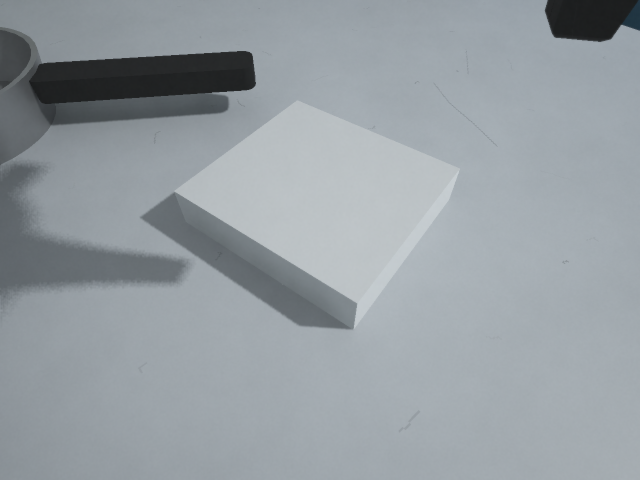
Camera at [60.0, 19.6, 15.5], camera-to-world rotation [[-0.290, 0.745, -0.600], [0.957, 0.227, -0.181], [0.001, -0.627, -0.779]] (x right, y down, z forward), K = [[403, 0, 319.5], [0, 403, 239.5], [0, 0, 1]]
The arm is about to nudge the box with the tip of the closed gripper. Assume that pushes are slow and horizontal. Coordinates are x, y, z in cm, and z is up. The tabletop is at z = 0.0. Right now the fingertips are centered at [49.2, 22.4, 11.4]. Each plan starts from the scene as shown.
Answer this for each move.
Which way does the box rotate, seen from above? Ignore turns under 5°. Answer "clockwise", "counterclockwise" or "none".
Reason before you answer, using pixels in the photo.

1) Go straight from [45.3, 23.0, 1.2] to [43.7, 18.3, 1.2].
Center of mass: [320, 195]
Path: [475, 216] to [386, 175]
Looking along the push, its line passes 3.2 cm right of the center of mass.
Pushing on the right turns it counterclockwise.
Answer: counterclockwise

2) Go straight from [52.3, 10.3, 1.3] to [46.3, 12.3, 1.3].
Center of mass: [320, 195]
Path: [164, 265] to [261, 183]
Looking along the push, its line passes 2.9 cm left of the center of mass.
Pushing on the left turns it clockwise.
Answer: clockwise

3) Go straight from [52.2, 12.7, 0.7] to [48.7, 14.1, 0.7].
Center of mass: [320, 195]
Path: [220, 285] to [277, 233]
Looking along the push, its line passes 0.3 cm left of the center of mass.
That leaves almost no lever to turn it.
Answer: none
